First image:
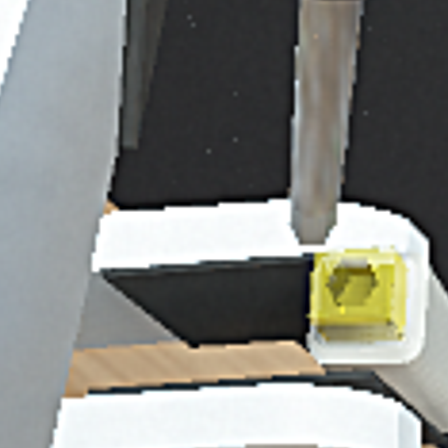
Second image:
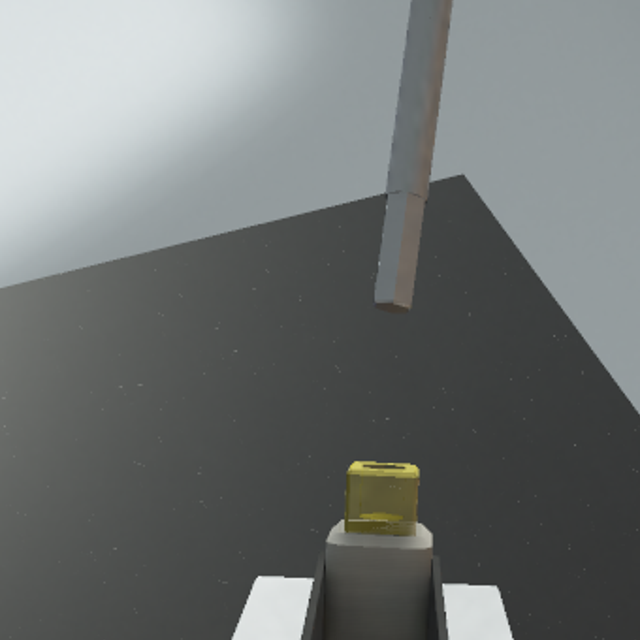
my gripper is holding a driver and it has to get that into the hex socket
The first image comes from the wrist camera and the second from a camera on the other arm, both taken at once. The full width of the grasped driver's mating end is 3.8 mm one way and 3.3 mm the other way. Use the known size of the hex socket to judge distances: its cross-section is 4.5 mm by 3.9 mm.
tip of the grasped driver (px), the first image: (312, 225)
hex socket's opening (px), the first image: (351, 282)
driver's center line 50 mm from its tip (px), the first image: (329, 21)
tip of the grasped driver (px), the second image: (391, 308)
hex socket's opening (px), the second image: (384, 466)
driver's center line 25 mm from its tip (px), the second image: (426, 40)
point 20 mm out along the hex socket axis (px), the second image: (395, 239)
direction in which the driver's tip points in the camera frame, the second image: [-0.12, 0.99, -0.12]
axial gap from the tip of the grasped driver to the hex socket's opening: 14.1 mm
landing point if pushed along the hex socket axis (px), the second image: (384, 466)
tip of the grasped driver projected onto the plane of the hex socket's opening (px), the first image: (352, 282)

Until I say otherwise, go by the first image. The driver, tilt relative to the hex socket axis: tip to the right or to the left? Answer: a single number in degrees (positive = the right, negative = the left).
-15

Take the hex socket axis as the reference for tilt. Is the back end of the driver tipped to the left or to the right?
right

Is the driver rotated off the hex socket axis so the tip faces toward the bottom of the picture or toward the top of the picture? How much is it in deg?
up, 5°
